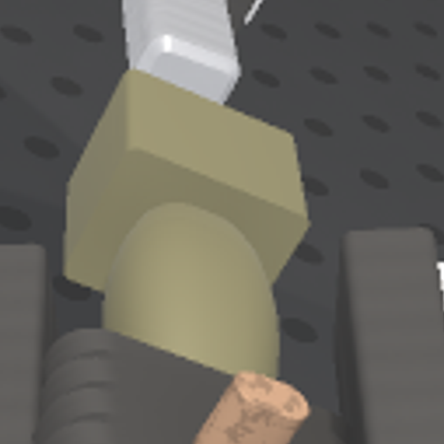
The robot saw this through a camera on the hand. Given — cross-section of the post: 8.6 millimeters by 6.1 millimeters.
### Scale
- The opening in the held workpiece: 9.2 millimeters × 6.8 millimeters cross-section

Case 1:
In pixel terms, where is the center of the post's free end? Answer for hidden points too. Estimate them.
(186, 82)
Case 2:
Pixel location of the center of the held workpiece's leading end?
(179, 162)
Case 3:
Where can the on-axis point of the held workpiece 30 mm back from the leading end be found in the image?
(194, 400)
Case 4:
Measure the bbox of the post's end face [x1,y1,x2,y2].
[139, 48, 233, 114]
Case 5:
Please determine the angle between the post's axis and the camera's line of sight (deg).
34.3 deg
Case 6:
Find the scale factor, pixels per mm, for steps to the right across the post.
11.9
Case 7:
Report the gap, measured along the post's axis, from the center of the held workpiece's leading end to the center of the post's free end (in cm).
1.06 cm
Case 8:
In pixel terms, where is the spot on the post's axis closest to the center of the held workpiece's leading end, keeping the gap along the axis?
(198, 157)
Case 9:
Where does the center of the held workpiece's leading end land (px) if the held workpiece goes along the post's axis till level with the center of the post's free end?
(168, 86)
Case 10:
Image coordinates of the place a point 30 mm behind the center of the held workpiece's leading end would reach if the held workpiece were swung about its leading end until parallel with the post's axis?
(219, 436)
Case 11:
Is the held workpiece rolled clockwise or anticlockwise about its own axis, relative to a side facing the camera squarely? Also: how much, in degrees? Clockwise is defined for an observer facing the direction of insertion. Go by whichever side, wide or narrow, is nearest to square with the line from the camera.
Clockwise, 29.3 deg
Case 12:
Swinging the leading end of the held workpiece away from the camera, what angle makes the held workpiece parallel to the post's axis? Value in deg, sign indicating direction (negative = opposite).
-6.7
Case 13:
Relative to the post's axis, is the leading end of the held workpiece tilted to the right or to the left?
Right
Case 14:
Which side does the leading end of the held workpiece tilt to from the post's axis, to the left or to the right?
Right
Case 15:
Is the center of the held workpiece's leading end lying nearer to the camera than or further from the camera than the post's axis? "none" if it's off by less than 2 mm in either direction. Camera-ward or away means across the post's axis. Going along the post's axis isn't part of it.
none
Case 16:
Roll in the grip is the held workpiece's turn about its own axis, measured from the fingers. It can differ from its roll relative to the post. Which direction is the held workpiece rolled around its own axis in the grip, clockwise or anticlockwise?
Clockwise
